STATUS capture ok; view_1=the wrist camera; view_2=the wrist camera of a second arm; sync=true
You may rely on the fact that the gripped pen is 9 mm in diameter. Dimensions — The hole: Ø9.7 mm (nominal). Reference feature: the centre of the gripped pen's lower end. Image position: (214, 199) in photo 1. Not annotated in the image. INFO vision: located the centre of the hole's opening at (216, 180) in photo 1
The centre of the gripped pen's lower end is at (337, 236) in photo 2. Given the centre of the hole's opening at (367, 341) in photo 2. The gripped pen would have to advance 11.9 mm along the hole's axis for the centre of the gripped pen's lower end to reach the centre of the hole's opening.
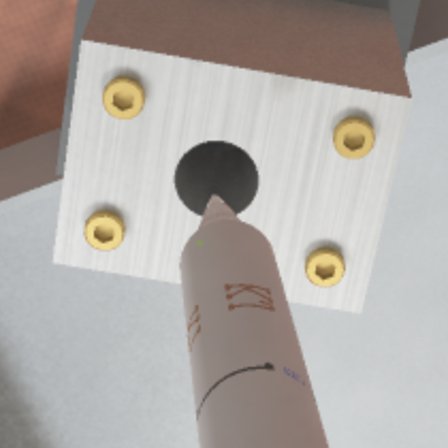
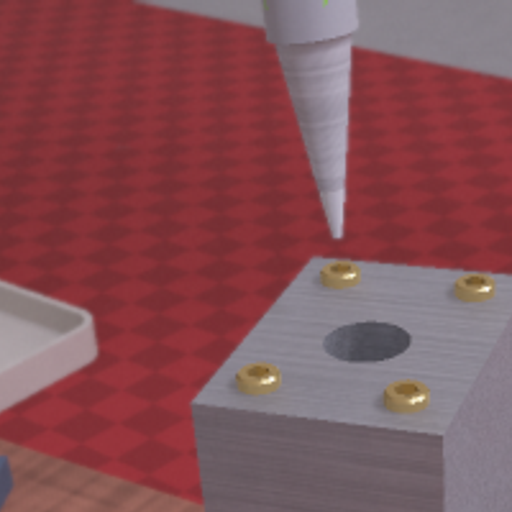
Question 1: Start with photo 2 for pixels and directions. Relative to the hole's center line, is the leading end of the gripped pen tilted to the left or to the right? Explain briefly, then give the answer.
Leading end at (337, 236)
20 mm back along its center line: (312, 33)
If it were straight, that would be at (326, 37)
The difference has a component of 13.8 px to the left
At about 10.32 px/mm, that's 13.8 / 10.32 = 1.3 mm
Its tail end leans asin(1.3 / 20) = 4° that way, so its leading end points to the right
Answer: right
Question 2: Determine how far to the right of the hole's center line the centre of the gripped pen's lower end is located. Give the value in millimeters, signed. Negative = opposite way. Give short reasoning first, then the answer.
Leading end at (337, 236), hole at (367, 341)
Gap along the axis ≈ 11.9 mm
Pushed straight in, it lands at (343, 340)
Its miss has a component of 23.9 px to the left
Scale that way ≈ 9.13 px/mm
Offset = 23.9 / 9.13 = 2.6 mm
Answer: -2.6
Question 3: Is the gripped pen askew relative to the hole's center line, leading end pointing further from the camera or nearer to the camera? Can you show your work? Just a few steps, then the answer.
Leading end at (337, 236)
20 mm back along its center line: (312, 33)
If it were straight, that would be at (326, 37)
The difference has a component of 6.7 px further from the camera
At about 3.11 px/mm, that's 6.7 / 3.11 = 2.2 mm
Its tail end leans asin(2.2 / 20) = 6° that way, so its leading end points nearer to the camera
Answer: nearer
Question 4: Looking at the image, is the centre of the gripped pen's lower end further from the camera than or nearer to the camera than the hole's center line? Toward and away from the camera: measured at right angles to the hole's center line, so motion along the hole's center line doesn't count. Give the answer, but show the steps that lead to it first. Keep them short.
Photo 2: leading end at (337, 236), hole at (367, 341)
Photo 1: leading end at (214, 199), hole at (216, 180)
Let g be the gap along the axis, d the offset away from photo 2's camera, and s the offset to the right in photo 2
s ≈ -2.6 mm
In photo 2 it looks 10.9 mm out along the axis: 0.89 g + 0.45 d = 10.9
In photo 1 it looks 0.0 mm across the axis (right is positive): 0.96 d + 0.26 s = 0.0
Solving: g = 11.9 mm, d = 0.7 mm
Answer: further
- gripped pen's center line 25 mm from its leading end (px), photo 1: (231, 284)
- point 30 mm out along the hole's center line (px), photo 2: (354, 58)
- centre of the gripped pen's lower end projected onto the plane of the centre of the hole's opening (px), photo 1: (218, 158)
